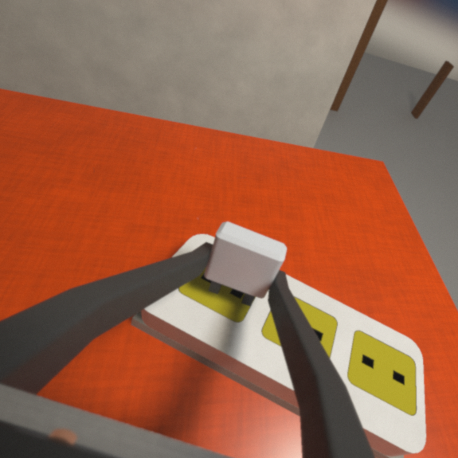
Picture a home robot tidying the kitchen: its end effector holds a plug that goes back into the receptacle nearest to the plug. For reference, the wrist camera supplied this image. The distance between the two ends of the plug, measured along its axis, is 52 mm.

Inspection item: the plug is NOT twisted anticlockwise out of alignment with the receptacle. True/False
False

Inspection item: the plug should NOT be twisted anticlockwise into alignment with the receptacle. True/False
True

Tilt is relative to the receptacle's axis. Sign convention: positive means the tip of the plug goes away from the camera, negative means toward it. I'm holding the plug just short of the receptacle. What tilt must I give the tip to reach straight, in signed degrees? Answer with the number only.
8.0

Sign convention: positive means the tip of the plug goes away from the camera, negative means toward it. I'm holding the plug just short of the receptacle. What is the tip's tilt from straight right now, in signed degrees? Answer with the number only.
-8.0

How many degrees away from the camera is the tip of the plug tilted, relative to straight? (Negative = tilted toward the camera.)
-8.0°

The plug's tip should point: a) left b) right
b

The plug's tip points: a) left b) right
a

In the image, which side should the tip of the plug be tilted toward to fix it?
Right

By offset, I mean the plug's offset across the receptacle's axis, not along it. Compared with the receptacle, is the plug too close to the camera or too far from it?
Too close

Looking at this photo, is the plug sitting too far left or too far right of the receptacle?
It's sitting too far right.

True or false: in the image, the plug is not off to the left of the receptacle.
True

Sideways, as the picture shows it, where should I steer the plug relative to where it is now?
Further left
